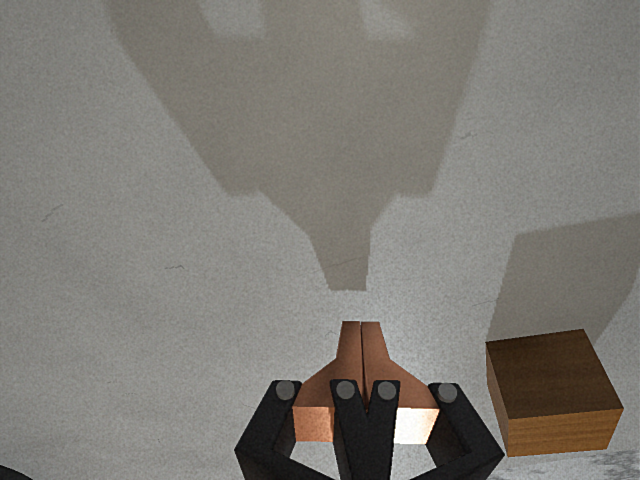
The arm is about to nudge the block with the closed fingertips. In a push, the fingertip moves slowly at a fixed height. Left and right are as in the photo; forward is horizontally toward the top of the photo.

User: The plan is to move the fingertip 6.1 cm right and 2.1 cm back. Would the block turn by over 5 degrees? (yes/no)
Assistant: yes
